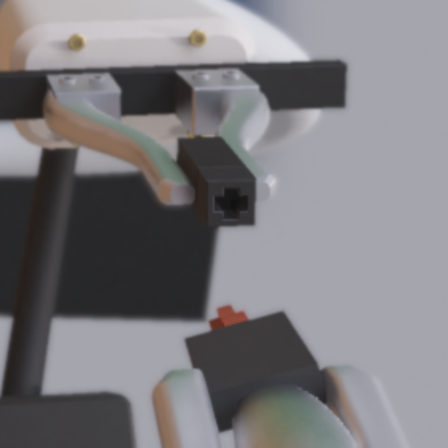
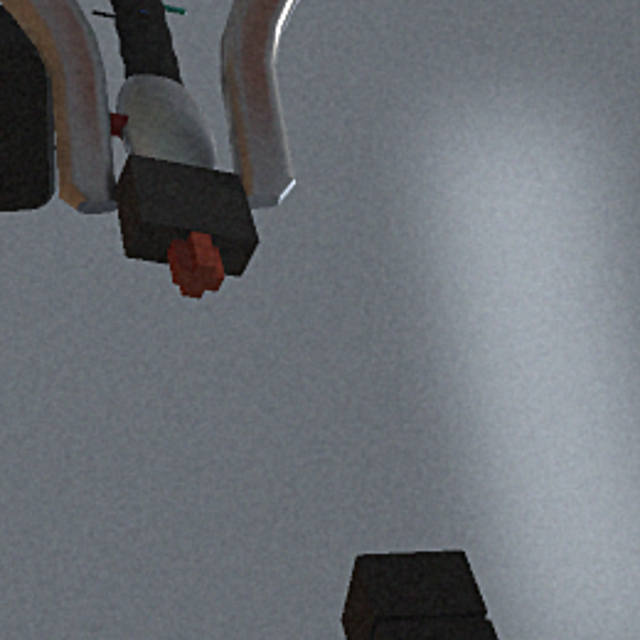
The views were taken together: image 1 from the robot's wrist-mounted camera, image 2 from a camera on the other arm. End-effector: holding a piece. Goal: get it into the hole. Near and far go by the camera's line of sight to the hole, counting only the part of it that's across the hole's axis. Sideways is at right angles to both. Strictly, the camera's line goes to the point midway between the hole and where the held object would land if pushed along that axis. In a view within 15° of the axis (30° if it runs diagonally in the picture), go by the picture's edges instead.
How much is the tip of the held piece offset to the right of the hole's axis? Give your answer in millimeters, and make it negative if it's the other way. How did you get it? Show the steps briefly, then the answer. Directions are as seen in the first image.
Tip at (227, 321), hole at (231, 204)
Gap along the axis ≈ 36.9 mm
Pushed straight in, it lands at (169, 211)
Its miss has a component of 56.6 px to the left
Scale that way ≈ 5.32 px/mm
Offset = 56.6 / 5.32 = 10.6 mm
Answer: -10.6
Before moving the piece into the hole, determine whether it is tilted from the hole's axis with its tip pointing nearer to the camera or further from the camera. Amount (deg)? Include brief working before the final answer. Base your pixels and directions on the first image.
If it were straight, the piece would be seen about 35° from end-on
It's seen about 36° from end-on
Its rear end leans 36 - 35 = 1° further from the camera, so its tip points nearer to the camera
Answer: nearer, 1 degree
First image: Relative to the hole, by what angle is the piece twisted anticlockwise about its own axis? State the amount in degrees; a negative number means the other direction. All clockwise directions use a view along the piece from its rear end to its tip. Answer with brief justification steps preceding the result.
Across its tip, its midline runs from (209, 326) to (245, 316)
Matched to the hole, that would run from (208, 321) to (246, 321)
So it's rolled about 16° anticlockwise
Answer: 16
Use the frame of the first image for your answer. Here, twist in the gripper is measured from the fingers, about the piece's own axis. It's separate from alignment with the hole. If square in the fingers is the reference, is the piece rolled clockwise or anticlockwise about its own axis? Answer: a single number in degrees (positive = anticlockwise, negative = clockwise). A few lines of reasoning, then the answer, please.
Across its tip, its midline runs from (209, 326) to (245, 316)
Square in the fingers, that would run from (208, 321) to (246, 321)
So it's rolled about 16° anticlockwise
Answer: 16
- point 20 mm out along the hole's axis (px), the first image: (267, 255)
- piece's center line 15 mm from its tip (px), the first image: (263, 389)
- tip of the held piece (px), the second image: (199, 281)
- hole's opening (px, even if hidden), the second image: (400, 582)
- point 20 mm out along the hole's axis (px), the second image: (340, 404)
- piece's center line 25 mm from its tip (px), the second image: (167, 138)
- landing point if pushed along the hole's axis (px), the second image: (272, 580)
